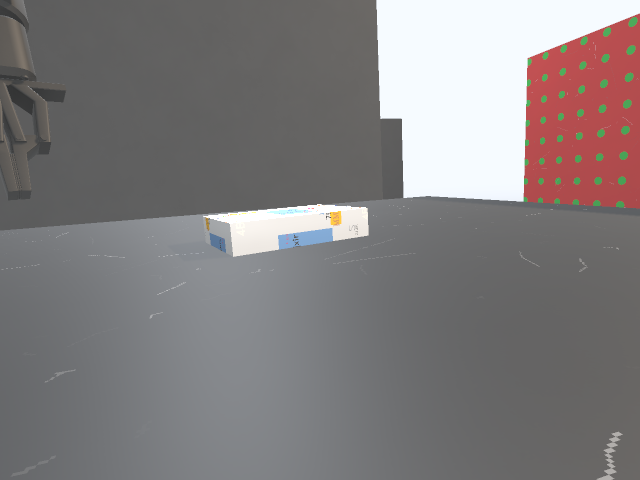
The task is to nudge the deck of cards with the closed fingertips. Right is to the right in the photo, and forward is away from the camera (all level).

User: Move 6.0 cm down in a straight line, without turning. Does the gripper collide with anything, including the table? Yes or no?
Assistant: Yes
